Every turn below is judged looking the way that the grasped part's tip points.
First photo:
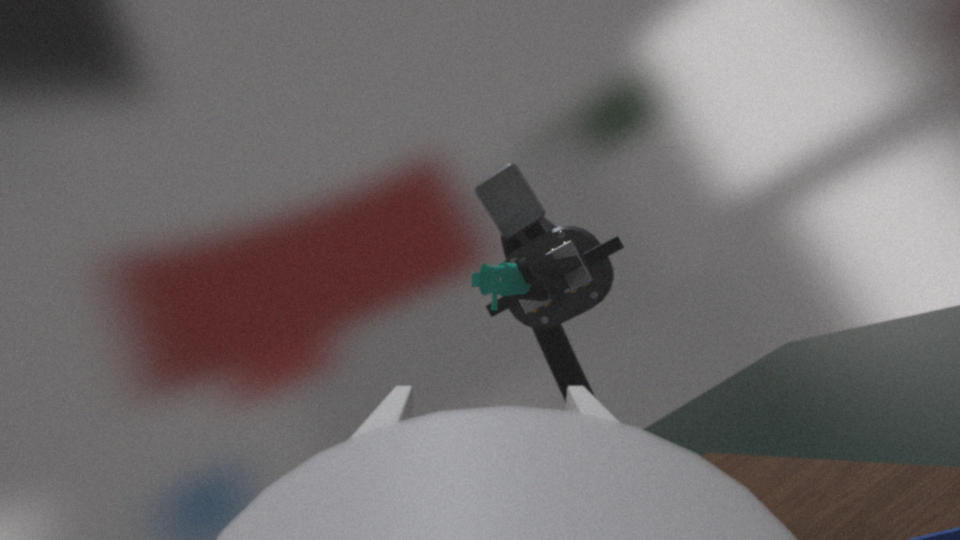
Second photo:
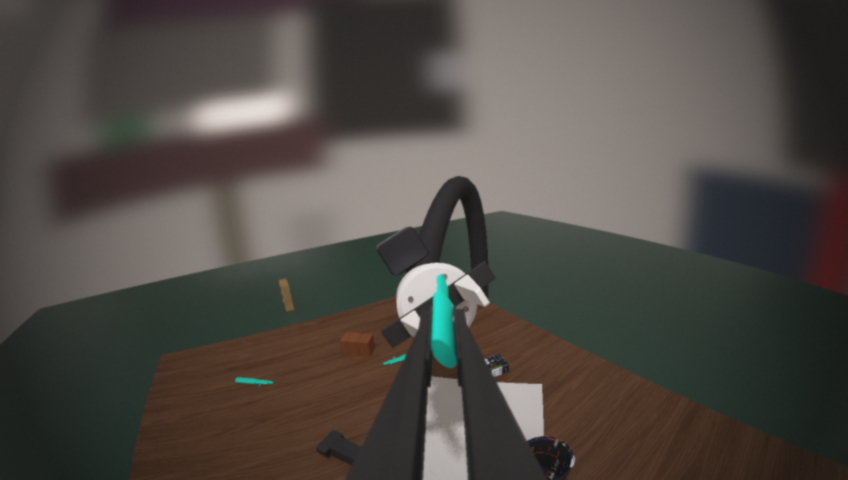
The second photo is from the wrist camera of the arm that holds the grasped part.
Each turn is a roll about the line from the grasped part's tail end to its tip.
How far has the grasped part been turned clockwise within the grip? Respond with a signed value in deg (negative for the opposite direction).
-29
